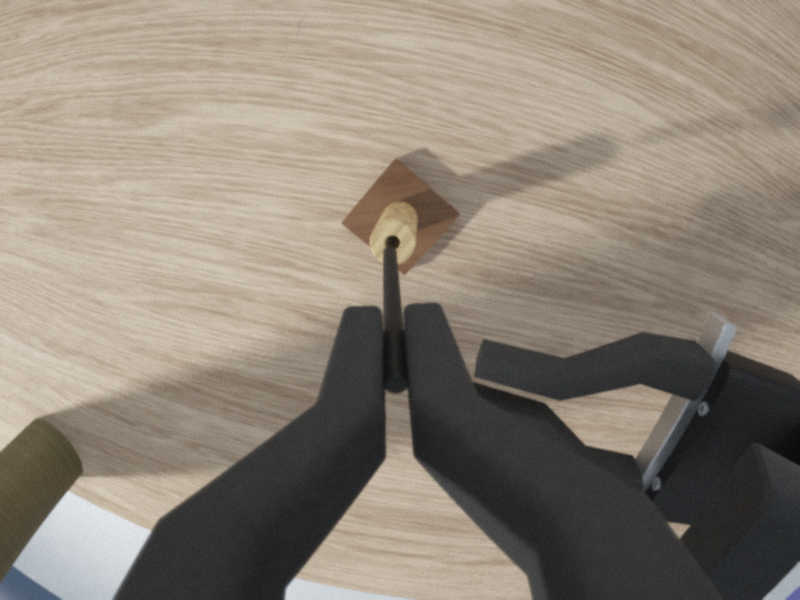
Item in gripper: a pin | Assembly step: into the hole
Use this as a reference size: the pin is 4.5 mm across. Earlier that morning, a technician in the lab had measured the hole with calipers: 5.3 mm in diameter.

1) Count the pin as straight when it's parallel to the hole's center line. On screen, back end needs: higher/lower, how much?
Higher, 5.4°
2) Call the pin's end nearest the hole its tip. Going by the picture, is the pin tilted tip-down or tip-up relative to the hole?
tip-up
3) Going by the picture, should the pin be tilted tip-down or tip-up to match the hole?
tip-down
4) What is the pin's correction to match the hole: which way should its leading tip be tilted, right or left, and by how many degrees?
Right, 5.0 degrees
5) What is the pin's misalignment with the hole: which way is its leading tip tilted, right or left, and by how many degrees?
Left, 5.0 degrees
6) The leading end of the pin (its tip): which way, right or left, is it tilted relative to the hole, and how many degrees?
Left, 5.0°
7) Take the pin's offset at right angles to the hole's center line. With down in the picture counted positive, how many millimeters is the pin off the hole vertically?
0.7 mm
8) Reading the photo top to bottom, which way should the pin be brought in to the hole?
Toward the top
